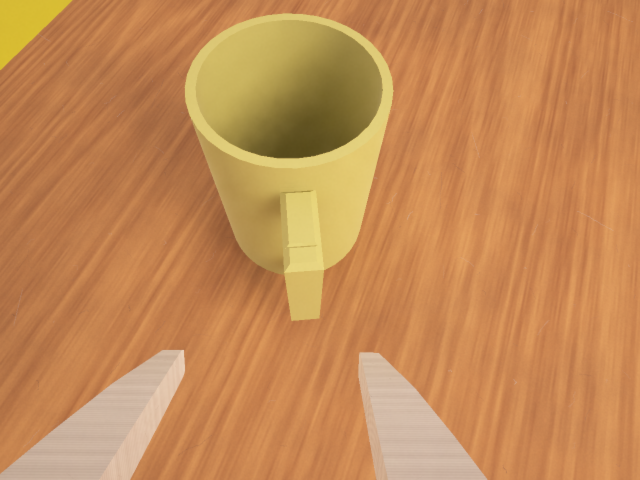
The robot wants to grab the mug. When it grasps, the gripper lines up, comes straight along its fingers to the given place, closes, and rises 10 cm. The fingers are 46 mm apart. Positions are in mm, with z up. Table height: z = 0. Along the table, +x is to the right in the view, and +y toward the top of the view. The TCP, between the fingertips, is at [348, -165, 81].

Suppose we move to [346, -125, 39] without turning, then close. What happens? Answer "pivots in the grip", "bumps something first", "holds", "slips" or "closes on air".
holds

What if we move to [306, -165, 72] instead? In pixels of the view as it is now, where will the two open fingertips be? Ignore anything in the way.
[43, 365] and [206, 367]

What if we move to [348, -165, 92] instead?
[172, 351] and [363, 354]

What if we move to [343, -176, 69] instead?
[173, 407] and [338, 409]

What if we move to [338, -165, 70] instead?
[159, 366] and [319, 368]

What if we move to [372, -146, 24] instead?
[287, 335] and [398, 336]

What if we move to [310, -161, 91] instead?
[19, 337] and [208, 340]

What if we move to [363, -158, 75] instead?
[245, 339] and [406, 341]

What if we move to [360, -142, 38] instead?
[255, 317] and [374, 318]
